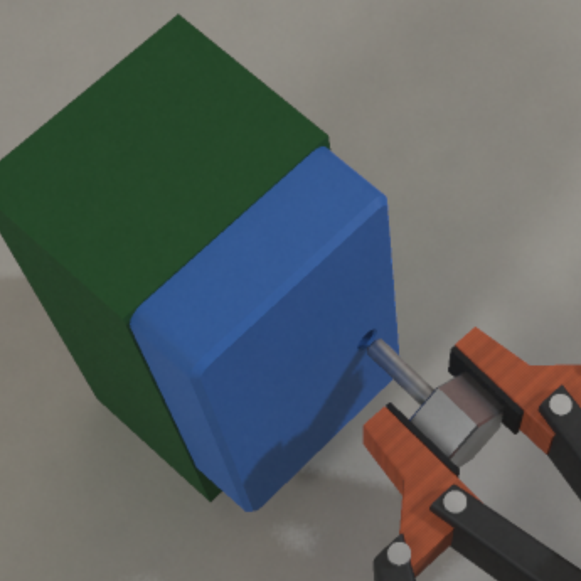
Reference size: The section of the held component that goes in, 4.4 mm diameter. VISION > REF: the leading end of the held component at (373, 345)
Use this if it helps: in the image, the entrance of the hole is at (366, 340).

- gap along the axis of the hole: 1.4 mm
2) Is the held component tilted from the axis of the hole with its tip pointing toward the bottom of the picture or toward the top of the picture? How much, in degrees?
3° up
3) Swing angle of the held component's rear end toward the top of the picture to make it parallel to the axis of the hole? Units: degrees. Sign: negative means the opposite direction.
+3
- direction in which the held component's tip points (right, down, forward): [-0.71, -0.68, 0.18]
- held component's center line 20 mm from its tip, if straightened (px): (443, 405)
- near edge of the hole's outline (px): (363, 337)
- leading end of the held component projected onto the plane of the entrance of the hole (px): (368, 341)
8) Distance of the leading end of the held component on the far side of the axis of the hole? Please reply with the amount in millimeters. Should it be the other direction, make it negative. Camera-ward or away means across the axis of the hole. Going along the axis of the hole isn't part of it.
+1.1
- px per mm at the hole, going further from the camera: 1.6
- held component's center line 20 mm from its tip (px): (440, 410)
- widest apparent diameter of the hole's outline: 24 px
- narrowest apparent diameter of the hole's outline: 8 px
